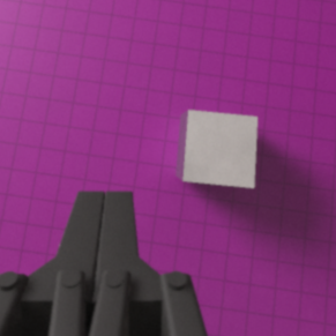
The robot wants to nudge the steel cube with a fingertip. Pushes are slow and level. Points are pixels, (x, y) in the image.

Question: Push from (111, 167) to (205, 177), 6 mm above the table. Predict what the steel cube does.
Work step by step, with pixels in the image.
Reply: In the image, it goes mostly right.
The center of mass is at (213, 148). Projected to the push's height, it's at (209, 147).
The push's line passes below the center of mass.
Pushing right, below the center of mass, turns it counterclockwise.
Answer: It slides, and turns counterclockwise by about 40° (seen from above).
